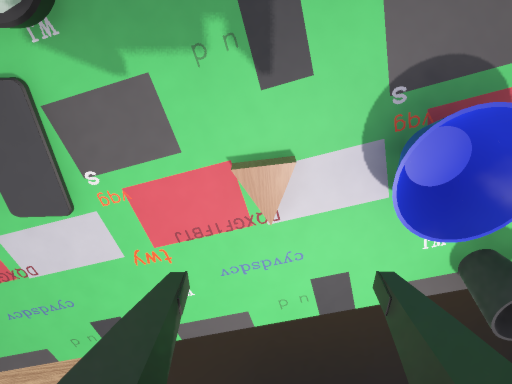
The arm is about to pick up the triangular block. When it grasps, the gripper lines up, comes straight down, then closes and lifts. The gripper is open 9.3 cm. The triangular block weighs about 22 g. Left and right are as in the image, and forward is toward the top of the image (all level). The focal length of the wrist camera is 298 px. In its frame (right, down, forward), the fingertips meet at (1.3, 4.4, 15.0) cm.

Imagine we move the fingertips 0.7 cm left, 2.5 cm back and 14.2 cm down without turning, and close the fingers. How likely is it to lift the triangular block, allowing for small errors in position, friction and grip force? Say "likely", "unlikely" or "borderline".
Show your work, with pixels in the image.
Open fingertips: (214, 192) and (311, 191)
Their height above the table: 2.6 cm
Way in: clear.
Between the pads: nothing. They close 0.9 cm short of it.
Answer: unlikely
